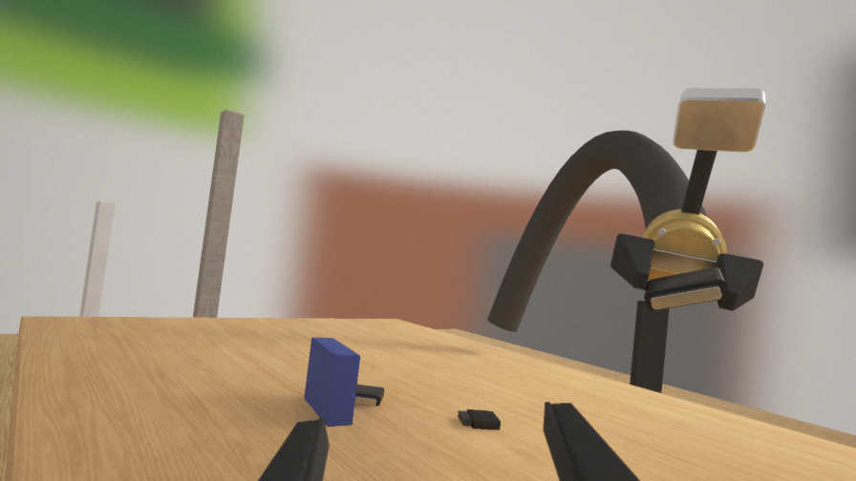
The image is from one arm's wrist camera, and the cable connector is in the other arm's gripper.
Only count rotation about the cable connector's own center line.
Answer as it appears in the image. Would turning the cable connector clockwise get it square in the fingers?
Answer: yes
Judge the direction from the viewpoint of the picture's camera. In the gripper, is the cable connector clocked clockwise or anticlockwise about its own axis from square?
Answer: anticlockwise
